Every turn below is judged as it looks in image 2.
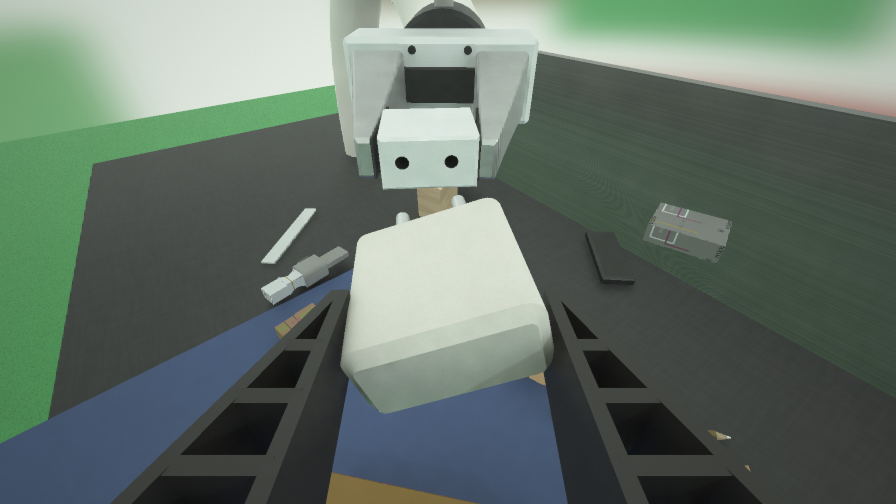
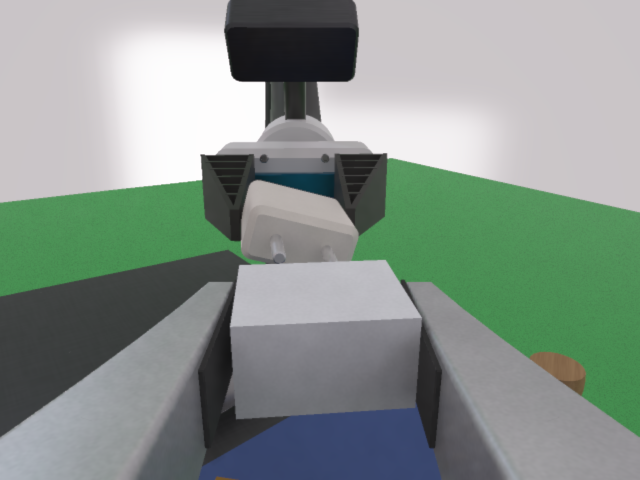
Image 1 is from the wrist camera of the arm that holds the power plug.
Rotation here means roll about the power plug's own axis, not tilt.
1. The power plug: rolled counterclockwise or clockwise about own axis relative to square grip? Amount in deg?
clockwise, 16.1°
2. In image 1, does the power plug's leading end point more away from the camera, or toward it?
away
